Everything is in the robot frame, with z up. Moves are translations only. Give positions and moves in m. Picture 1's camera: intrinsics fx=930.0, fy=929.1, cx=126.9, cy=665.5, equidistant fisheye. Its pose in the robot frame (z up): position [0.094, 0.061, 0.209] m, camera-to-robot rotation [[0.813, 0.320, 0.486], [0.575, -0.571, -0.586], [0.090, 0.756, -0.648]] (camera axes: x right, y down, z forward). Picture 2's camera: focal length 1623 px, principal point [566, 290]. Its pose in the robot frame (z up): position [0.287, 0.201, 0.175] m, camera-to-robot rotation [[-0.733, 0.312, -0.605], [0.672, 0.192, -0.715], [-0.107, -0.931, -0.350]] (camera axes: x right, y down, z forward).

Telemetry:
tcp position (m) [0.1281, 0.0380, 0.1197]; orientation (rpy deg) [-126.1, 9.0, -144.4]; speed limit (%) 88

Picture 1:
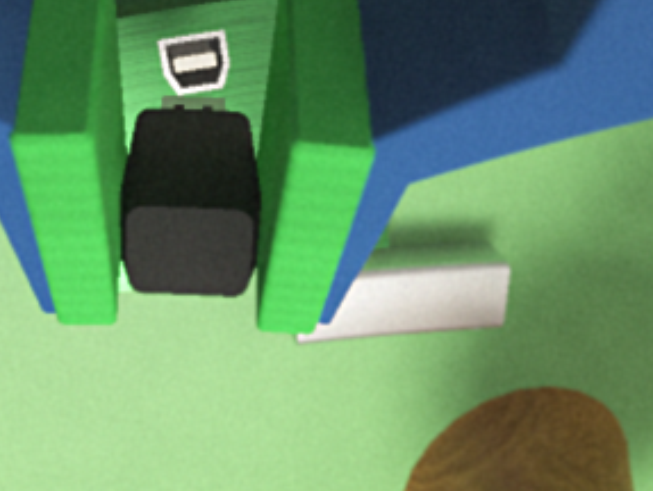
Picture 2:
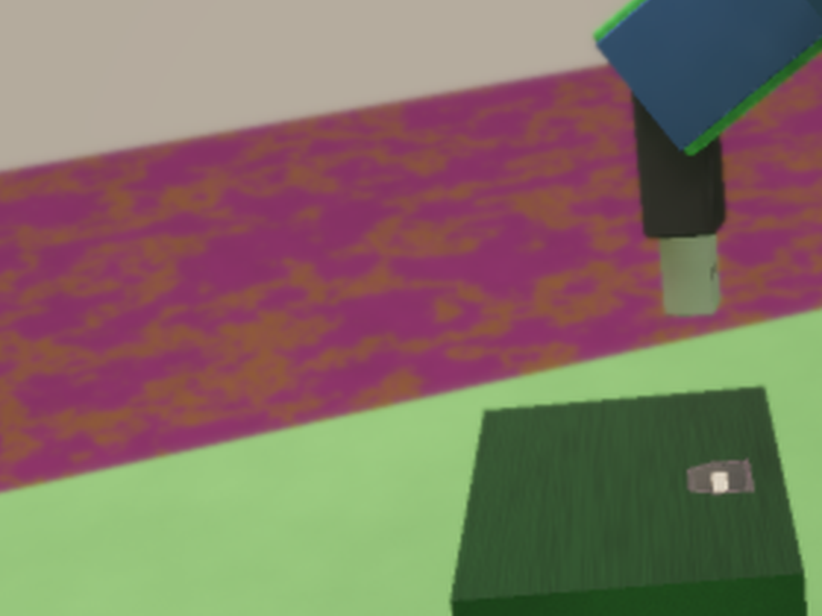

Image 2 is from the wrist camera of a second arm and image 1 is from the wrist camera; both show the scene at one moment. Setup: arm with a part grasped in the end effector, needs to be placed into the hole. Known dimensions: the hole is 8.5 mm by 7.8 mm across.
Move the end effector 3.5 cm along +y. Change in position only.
[0.0000, 0.0350, 0.0000]
